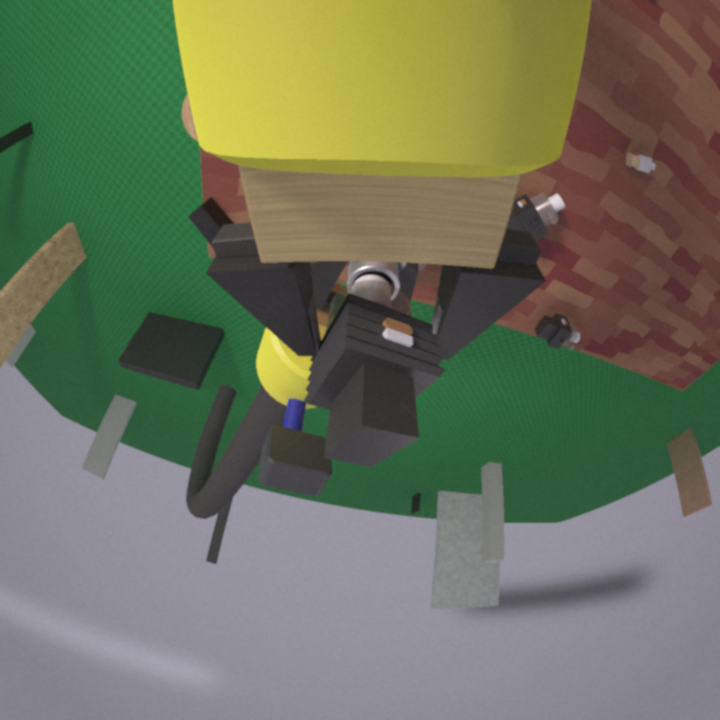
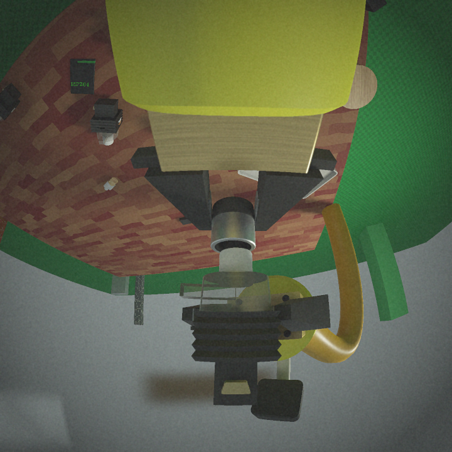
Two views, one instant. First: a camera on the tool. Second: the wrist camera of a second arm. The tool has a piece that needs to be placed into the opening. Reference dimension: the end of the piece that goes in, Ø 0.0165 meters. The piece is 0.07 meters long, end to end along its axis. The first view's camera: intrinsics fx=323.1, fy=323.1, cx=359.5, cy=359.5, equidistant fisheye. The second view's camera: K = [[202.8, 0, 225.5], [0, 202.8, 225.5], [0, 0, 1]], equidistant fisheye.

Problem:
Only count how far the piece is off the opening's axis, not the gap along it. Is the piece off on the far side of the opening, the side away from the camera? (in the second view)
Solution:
Yes

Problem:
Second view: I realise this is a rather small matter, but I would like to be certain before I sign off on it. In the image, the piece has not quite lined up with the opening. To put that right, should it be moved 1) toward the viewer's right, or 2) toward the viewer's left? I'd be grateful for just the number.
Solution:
2

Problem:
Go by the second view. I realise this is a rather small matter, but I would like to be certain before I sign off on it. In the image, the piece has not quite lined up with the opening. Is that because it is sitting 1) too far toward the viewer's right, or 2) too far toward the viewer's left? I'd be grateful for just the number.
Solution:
1

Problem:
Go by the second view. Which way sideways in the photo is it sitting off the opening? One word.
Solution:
right
